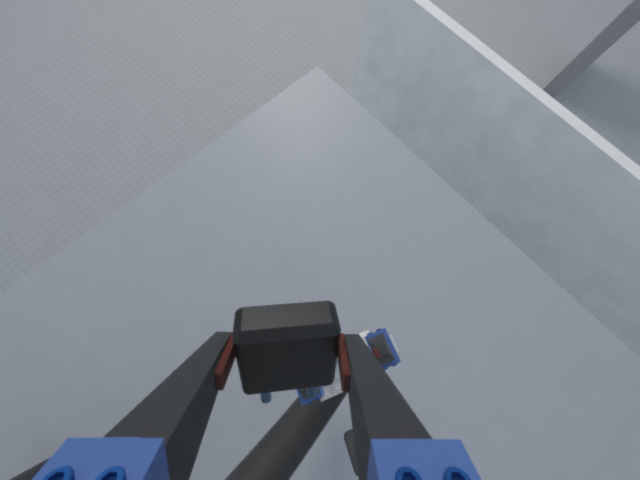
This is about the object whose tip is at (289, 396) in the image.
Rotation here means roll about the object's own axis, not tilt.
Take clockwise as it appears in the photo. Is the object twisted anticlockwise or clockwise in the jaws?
Anticlockwise
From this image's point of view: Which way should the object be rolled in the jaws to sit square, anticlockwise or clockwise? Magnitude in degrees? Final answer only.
Clockwise, 7.4 degrees
